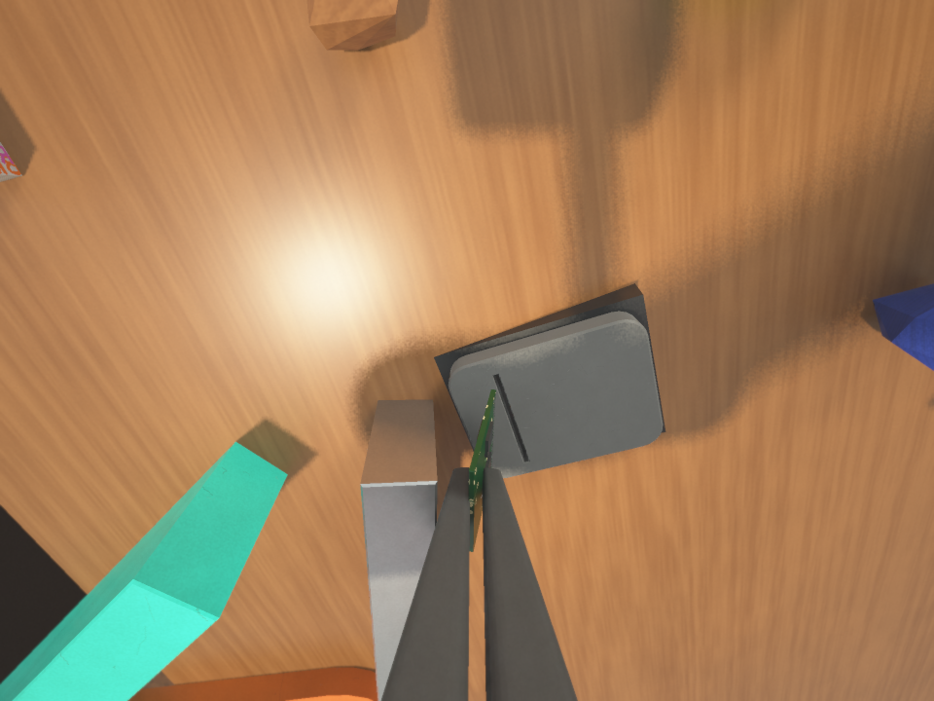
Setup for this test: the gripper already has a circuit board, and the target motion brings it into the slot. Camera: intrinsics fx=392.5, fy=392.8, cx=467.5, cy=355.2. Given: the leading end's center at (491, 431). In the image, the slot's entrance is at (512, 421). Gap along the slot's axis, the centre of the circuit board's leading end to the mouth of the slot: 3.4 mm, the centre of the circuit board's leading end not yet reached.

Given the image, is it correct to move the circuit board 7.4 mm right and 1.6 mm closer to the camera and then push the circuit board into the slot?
Not yet. Tilt the circuit board's tail end 11.2 degrees right and 8.5 degrees closer to the camera, pivoting on its leading end. Turn it 20.5 degrees counterclockwise, as seen from its tail end. Then make that move, and guide it straight in.
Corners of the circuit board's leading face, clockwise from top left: (491, 388), (496, 389), (491, 467), (487, 467)
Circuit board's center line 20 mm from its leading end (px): (480, 477)
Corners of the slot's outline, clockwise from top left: (492, 375), (498, 374), (529, 461), (524, 462)
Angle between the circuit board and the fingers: 13.1 degrees
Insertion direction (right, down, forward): [0.04, -0.43, 0.90]
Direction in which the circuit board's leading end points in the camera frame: [0.22, -0.56, 0.80]
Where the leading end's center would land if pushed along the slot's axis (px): (491, 425)
